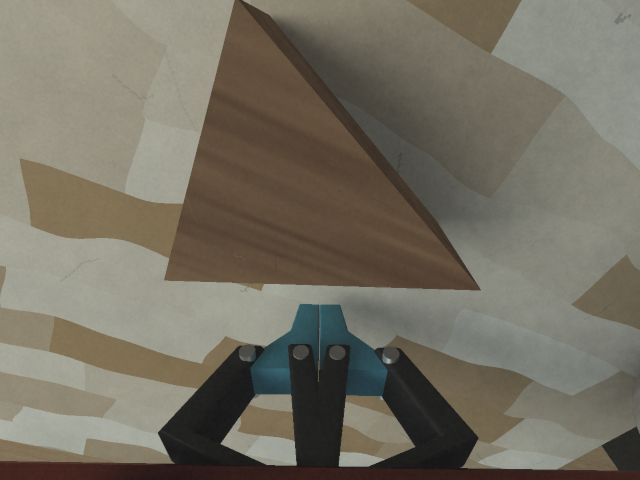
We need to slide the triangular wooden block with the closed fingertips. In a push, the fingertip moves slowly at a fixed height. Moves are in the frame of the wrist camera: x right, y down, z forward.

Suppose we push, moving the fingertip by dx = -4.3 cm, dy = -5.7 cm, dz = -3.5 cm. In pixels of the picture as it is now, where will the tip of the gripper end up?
(143, 120)

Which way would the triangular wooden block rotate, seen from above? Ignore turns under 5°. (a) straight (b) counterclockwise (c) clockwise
c
